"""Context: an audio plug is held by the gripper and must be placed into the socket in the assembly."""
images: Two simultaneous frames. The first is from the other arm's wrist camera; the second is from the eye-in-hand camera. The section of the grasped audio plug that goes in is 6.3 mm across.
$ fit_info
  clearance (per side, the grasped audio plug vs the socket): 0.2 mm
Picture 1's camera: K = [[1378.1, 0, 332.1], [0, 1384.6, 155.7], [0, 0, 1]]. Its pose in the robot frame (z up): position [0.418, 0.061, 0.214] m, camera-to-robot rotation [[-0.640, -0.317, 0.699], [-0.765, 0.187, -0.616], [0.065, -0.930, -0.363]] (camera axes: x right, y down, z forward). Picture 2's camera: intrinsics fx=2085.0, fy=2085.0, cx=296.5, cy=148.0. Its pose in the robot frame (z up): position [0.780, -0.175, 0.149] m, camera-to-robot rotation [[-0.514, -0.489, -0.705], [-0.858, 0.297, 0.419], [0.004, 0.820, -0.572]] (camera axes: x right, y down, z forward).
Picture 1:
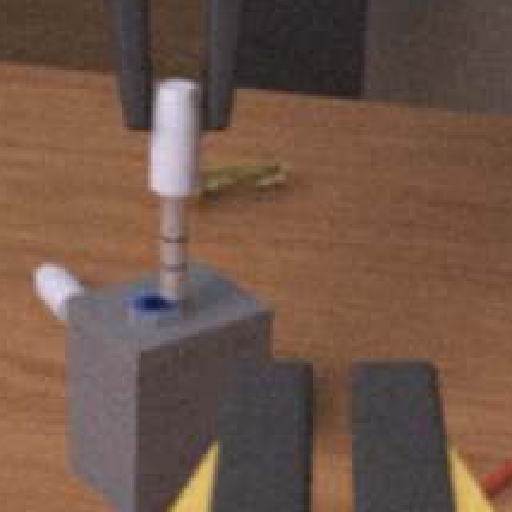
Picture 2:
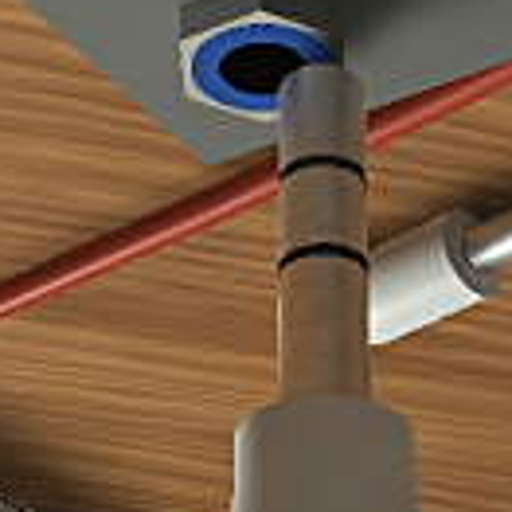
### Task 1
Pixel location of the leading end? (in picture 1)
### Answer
(173, 297)
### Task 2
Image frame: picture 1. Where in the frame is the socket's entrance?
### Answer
(155, 303)
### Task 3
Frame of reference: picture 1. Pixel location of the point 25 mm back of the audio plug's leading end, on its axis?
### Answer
(175, 205)
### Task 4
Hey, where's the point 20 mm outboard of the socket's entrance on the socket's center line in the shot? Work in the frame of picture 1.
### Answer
(157, 229)
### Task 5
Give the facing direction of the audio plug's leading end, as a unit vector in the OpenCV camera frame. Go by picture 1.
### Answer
[-0.06, 0.93, 0.37]
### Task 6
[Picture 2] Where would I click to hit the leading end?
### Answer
(321, 80)
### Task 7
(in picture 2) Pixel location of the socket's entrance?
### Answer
(263, 68)
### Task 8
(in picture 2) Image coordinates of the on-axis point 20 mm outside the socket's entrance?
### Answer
(261, 295)
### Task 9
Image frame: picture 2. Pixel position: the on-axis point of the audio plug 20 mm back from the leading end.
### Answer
(323, 309)
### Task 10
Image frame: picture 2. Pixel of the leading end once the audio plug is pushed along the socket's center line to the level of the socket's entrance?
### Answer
(321, 66)
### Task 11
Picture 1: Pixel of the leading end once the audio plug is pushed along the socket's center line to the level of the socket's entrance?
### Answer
(173, 302)
